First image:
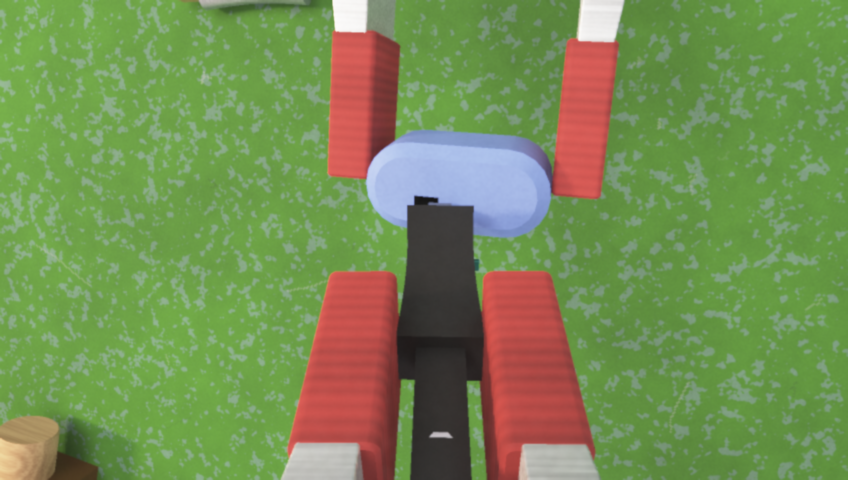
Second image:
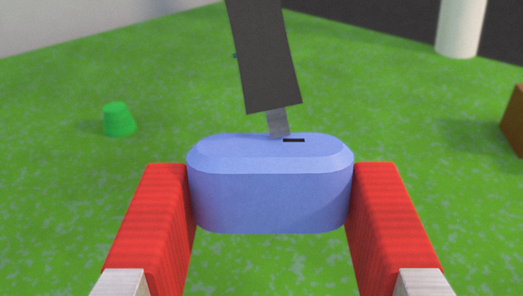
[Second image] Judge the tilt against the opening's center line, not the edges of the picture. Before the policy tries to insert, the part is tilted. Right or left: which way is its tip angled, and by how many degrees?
Right, 12 degrees
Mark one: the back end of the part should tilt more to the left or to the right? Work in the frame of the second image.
right
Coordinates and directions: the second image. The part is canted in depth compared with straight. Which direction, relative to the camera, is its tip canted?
Toward the camera
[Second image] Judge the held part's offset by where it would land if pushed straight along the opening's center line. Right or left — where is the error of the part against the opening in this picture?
Left
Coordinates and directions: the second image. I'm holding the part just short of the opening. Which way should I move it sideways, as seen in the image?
Right.
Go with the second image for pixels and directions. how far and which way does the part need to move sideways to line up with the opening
2.7 mm right
